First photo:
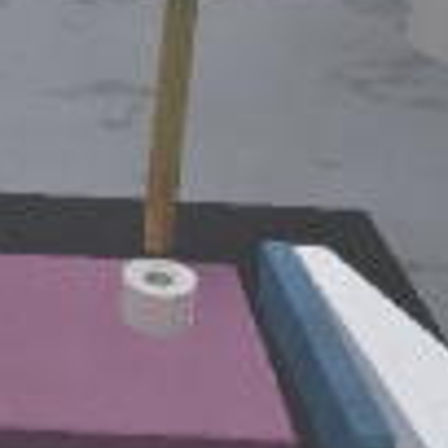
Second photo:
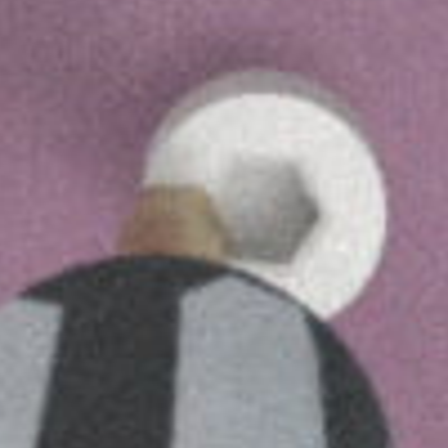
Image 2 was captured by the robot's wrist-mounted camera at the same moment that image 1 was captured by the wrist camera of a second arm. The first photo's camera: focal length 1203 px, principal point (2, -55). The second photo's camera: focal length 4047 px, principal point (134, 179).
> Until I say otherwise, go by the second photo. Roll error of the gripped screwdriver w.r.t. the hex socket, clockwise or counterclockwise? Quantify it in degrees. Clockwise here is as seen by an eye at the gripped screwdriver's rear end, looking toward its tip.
0°
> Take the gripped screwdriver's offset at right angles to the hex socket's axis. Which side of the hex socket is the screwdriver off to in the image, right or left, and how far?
Left, 4.5 mm
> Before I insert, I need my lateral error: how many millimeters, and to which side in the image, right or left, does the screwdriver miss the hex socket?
4.5 mm, left
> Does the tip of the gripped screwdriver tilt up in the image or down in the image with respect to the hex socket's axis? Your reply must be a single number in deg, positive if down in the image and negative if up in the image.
0
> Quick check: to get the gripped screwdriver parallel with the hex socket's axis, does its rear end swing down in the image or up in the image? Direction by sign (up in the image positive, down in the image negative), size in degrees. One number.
0
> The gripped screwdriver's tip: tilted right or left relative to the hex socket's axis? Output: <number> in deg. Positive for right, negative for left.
0
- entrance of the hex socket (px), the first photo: (159, 276)
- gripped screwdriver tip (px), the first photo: (157, 246)
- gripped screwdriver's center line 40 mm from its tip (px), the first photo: (178, 31)
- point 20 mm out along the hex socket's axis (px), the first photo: (169, 170)
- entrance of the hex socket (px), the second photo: (262, 215)
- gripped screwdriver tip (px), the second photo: (174, 229)
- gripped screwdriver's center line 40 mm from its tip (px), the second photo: (159, 420)
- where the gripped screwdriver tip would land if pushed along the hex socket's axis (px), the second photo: (175, 216)
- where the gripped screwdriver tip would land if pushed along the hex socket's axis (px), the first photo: (155, 263)
